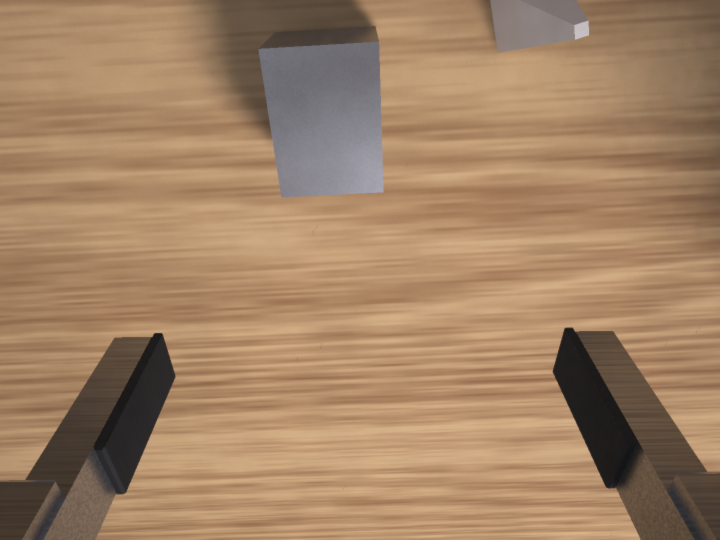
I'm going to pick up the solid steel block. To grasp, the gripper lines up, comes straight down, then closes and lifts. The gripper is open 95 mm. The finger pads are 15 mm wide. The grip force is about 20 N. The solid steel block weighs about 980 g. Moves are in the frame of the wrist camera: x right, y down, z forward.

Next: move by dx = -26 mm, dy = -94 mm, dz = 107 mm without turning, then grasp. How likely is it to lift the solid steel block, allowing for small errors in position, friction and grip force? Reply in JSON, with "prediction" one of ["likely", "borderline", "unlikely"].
{"prediction": "likely"}

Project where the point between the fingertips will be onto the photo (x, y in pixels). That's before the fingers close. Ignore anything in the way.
(305, 110)

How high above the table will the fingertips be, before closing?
15 mm

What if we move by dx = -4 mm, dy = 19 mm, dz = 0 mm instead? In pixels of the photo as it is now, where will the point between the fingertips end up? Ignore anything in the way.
(348, 430)

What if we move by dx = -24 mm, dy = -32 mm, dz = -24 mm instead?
(244, 208)

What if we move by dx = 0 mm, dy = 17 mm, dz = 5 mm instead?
(363, 415)

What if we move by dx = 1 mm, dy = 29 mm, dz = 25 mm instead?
(364, 436)

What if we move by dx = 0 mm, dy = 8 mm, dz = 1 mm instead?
(363, 383)

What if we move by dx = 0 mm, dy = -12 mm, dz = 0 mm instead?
(363, 302)

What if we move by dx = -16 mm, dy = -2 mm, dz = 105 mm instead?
(327, 309)
